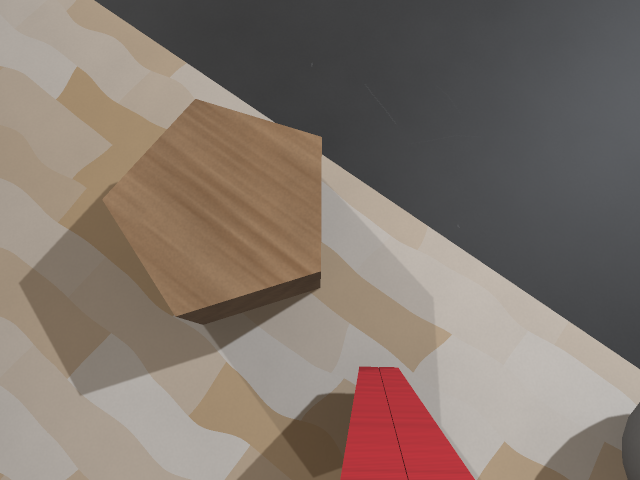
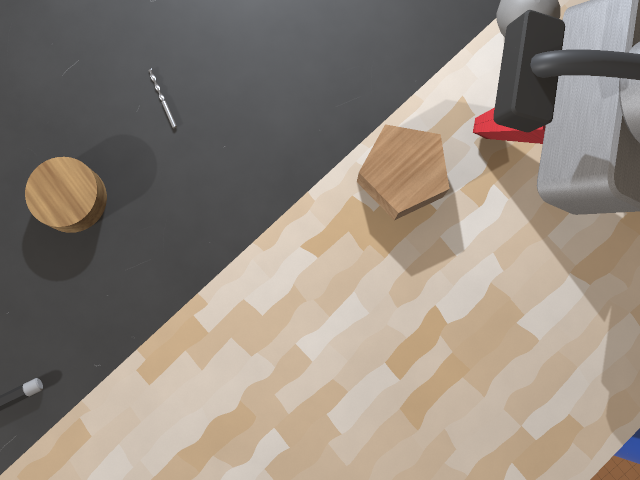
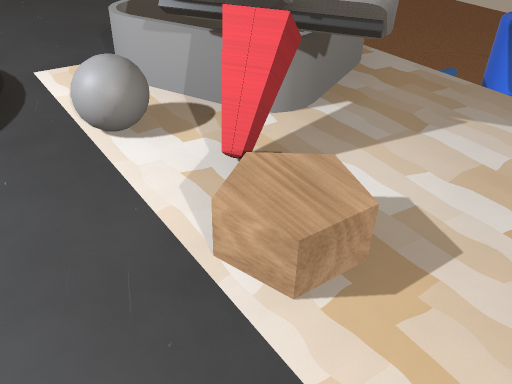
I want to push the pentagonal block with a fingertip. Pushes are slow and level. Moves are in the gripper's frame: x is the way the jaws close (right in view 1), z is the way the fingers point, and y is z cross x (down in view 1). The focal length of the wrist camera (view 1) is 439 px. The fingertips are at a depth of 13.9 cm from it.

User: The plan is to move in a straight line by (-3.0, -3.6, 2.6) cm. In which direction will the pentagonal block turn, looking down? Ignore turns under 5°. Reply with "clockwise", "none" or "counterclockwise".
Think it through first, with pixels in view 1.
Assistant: The push goes from (376, 384) to (287, 246).
In view 1, it goes mostly up.
The center of mass is at (233, 216). Projected to the push's height, it's at (237, 224).
The push's line passes right of the center of mass.
Pushing up, right of the center of mass, turns it counterclockwise.
Answer: counterclockwise
